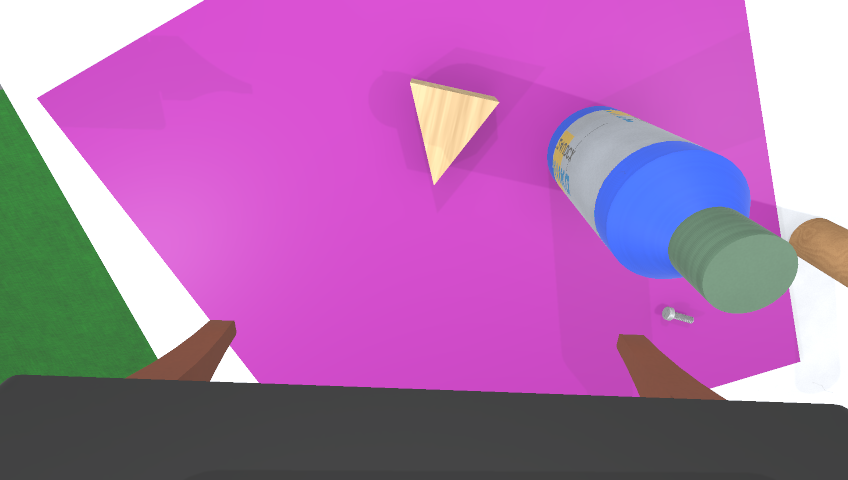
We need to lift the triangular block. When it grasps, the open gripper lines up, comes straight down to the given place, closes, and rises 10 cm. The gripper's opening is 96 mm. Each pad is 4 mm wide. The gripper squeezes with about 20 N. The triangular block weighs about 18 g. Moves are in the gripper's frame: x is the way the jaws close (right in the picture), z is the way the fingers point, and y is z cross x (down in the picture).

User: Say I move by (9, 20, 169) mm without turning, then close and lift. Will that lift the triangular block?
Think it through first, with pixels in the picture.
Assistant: Open fingertips: (366, 189) and (524, 194)
Their height above the table: 18 mm
Way in: clear.
Between the pads: nothing. They close 3 mm to the side of it.
Answer: No
